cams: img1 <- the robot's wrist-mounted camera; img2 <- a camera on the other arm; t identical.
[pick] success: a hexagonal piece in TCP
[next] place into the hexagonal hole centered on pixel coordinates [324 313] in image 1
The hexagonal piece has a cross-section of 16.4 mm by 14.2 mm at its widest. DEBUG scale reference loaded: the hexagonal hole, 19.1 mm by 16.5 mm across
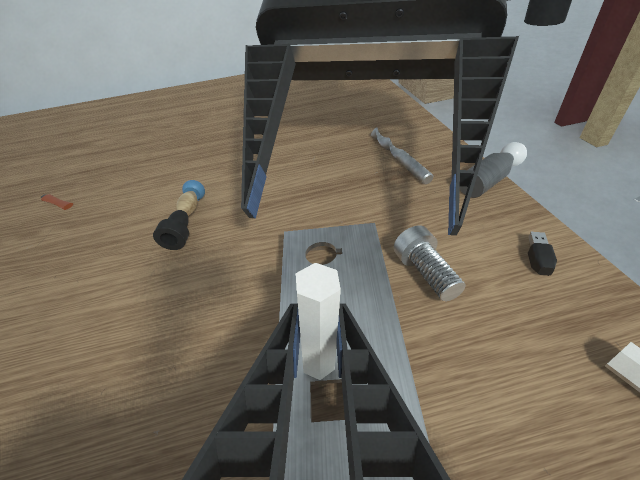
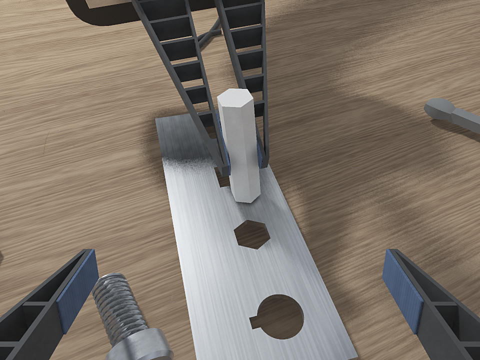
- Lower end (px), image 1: [318, 362]
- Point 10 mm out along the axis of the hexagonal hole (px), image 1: [323, 301]
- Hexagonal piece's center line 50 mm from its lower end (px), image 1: [317, 300]
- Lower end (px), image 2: [245, 192]
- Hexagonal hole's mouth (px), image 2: [251, 234]
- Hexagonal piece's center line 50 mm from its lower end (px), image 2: [237, 117]
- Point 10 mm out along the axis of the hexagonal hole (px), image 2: [252, 221]
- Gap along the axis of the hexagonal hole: 0.9 mm
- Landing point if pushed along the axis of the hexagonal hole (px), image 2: [245, 193]
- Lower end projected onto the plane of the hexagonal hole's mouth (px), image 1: [318, 363]
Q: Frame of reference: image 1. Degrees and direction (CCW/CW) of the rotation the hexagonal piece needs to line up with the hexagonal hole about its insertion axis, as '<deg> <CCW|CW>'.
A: 4 CW
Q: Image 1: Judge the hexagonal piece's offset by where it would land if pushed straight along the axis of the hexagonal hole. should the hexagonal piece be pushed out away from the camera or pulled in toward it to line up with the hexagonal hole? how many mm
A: pushed out away from the camera, 26.5 mm
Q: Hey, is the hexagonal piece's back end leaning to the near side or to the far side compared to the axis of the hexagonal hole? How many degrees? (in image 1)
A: Near side, 2 deg
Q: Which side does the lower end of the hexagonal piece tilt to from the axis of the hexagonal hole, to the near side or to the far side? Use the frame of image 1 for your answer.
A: Far side
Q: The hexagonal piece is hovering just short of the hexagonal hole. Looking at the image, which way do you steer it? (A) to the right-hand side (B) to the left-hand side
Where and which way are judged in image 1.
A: A
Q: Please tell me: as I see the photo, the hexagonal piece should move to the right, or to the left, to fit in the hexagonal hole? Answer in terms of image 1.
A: To the right
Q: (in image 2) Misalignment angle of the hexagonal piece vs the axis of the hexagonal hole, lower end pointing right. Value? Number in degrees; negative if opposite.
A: +6
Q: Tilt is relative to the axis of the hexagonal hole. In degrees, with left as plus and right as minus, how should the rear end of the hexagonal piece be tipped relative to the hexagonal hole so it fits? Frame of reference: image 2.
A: -6°
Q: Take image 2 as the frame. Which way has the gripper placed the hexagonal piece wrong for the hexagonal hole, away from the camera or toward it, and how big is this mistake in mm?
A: Away from the camera, 27.2 mm.
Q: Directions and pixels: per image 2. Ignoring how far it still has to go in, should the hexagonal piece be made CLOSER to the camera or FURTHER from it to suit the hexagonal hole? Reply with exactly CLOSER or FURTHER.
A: CLOSER
